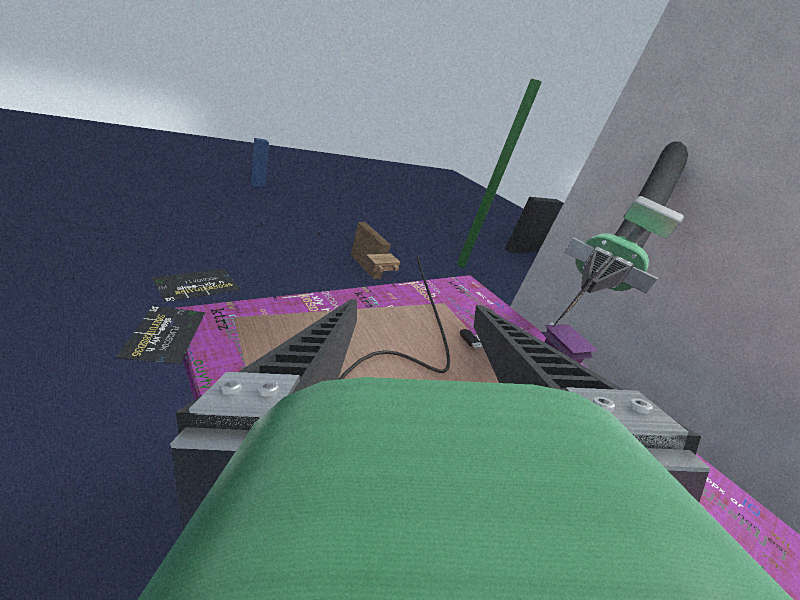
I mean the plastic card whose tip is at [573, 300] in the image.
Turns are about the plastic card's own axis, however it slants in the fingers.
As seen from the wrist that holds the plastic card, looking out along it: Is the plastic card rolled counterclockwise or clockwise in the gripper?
Counterclockwise
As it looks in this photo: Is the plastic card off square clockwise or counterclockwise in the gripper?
Clockwise
